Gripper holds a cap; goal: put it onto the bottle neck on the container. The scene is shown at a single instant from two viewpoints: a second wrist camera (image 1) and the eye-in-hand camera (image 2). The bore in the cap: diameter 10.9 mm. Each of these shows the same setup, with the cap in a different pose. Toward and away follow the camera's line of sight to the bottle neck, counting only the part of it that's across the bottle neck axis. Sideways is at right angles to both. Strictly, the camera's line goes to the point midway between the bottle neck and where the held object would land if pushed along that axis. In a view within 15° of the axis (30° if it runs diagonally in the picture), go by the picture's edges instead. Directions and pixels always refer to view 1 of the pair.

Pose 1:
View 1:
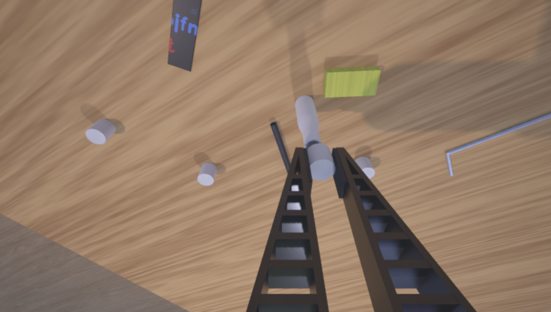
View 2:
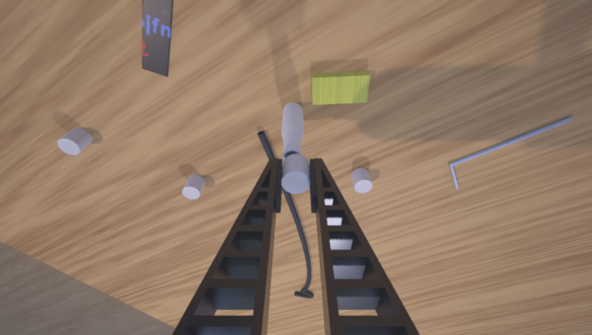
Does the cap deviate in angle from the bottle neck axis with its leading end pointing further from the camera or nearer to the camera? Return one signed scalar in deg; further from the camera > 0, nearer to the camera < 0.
+2

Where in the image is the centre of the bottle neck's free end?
[313, 146]

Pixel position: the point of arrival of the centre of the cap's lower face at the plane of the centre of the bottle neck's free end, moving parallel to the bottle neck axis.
[316, 148]

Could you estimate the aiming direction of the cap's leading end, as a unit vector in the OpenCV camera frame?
[0.01, -0.59, 0.81]

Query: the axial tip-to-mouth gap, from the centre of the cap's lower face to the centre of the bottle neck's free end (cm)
0.52 cm

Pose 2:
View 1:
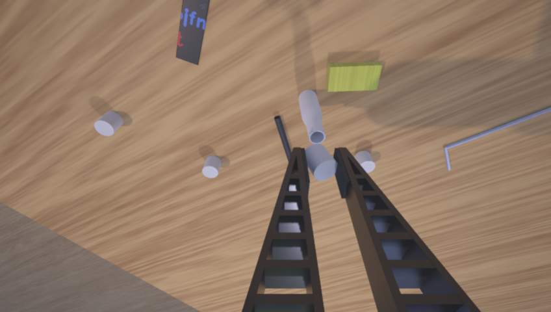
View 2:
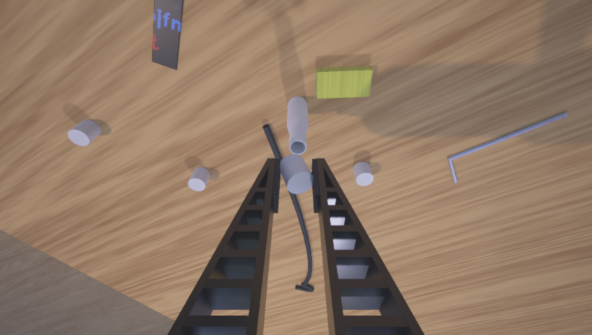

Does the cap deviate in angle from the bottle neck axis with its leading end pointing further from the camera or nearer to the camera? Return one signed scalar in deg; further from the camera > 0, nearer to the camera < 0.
-7

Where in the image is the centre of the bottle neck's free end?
[317, 137]

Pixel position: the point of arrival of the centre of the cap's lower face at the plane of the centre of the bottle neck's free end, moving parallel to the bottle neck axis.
[311, 140]

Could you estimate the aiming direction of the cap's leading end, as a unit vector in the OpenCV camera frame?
[-0.31, -0.60, 0.73]

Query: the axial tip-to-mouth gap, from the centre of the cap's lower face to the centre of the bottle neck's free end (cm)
1.35 cm

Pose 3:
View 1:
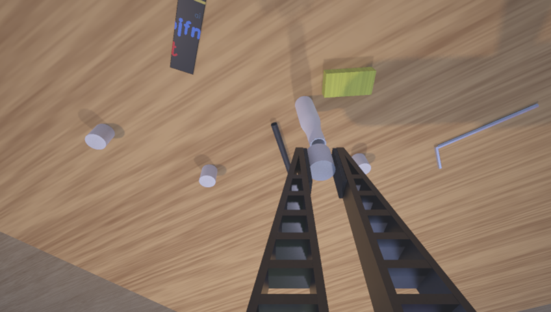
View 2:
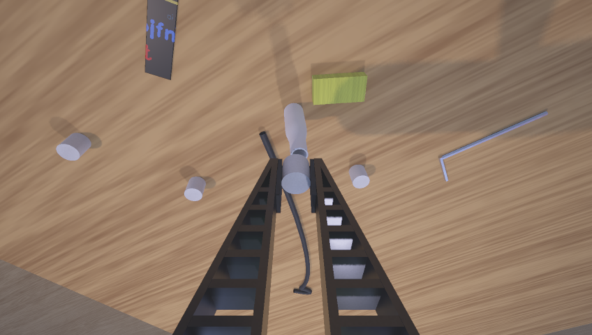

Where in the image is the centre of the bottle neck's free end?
[318, 144]

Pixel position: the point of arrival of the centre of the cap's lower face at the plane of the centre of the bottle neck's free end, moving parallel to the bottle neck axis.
[314, 142]

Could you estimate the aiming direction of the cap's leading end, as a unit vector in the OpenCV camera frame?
[0.00, -0.61, 0.79]

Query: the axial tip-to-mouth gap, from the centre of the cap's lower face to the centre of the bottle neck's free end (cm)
1.15 cm

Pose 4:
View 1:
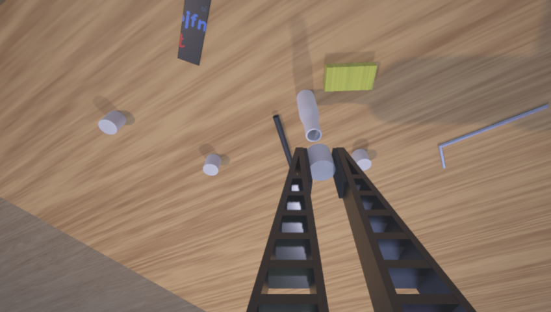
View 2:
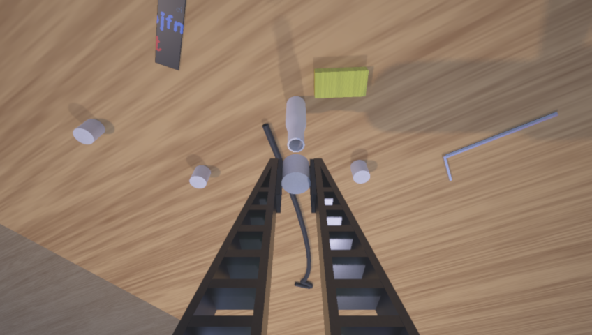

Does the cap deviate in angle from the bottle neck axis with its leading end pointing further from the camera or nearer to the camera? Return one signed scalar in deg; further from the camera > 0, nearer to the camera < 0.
0

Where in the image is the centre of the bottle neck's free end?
[313, 135]

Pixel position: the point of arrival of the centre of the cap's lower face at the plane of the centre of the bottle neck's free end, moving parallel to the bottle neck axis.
[313, 135]

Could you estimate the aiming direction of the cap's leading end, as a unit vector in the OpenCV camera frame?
[0.00, -0.61, 0.79]

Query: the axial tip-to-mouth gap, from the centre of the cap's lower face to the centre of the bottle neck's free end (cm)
1.90 cm

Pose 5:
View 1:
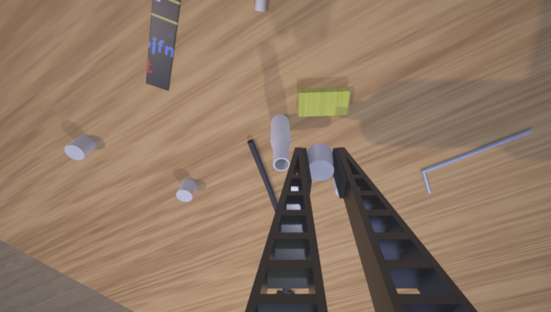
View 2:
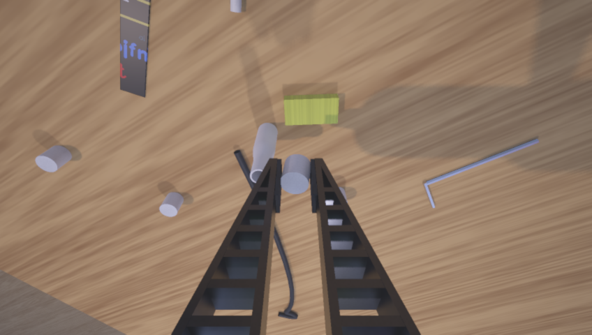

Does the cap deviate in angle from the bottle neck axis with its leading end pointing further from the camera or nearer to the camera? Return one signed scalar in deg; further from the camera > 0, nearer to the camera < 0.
-2

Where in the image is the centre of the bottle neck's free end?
[281, 164]

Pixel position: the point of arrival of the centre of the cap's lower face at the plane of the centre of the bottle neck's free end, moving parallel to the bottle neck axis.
[319, 151]

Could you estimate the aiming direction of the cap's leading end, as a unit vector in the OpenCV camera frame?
[0.12, -0.61, 0.78]

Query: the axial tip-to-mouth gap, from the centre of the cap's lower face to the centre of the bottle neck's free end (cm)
0.18 cm
